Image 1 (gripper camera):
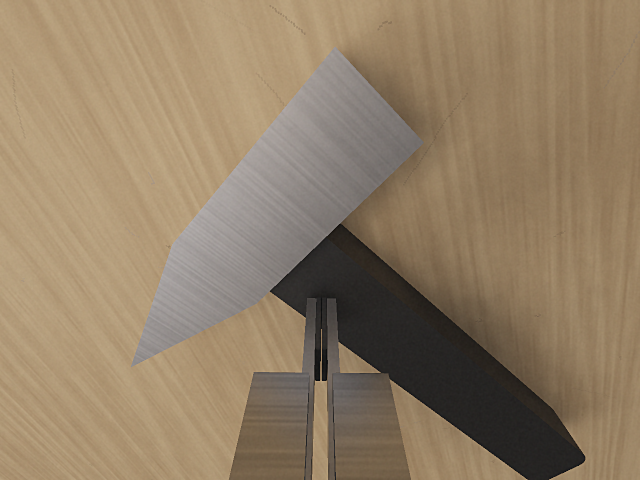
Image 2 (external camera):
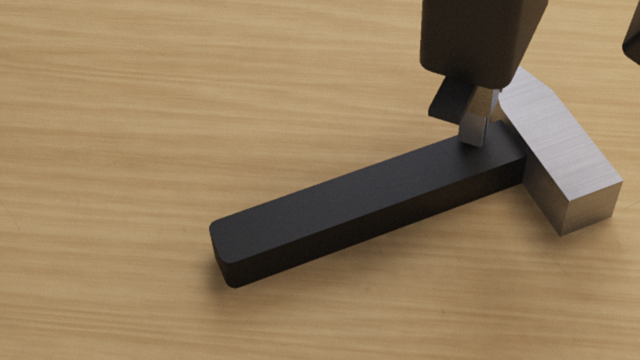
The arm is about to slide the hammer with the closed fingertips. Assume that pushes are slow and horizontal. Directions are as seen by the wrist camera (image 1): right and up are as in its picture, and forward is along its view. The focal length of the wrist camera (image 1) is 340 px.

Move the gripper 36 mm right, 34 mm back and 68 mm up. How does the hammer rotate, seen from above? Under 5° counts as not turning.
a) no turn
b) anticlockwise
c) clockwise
a
